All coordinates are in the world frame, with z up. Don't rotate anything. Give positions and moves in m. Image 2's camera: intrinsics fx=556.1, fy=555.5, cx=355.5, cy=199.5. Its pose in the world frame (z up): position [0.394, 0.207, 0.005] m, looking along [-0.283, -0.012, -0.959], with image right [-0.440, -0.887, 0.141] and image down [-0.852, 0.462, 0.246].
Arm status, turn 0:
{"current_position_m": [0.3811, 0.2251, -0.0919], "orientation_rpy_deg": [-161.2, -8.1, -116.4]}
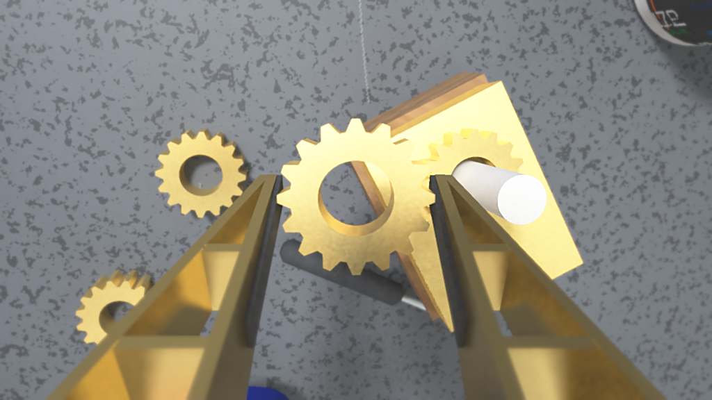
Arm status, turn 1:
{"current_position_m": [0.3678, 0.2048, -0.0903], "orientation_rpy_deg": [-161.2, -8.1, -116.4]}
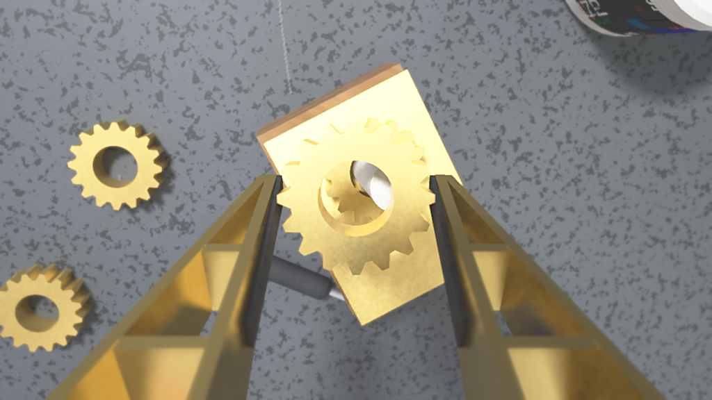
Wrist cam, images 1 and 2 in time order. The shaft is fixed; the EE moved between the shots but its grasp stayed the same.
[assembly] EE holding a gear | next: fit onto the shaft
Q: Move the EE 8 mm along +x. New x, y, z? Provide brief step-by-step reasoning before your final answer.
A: Now at [0.3678, 0.2048, -0.0903]
Move by [0.0080, 0.0000, 0.0000]
x: 0.3678 + 0.0080 = 0.3758
y: 0.2048 + 0.0000 = 0.2048
z: -0.0903 + 0.0000 = -0.0903
Answer: [0.3758, 0.2048, -0.0903]
